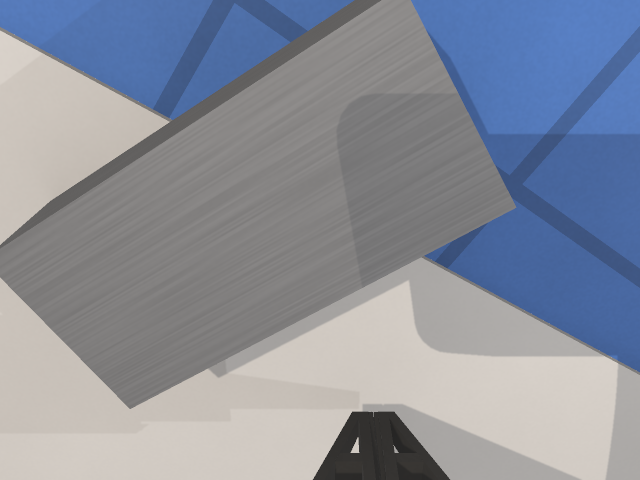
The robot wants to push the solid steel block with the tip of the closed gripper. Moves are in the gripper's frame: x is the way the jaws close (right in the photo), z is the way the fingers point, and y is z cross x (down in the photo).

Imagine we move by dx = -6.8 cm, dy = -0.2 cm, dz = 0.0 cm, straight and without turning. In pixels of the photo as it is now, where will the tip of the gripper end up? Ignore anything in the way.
(46, 411)

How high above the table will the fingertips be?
0.6 cm

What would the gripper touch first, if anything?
Nothing

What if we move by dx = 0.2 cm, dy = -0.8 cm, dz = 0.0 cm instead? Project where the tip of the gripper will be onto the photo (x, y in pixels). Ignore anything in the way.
(384, 388)
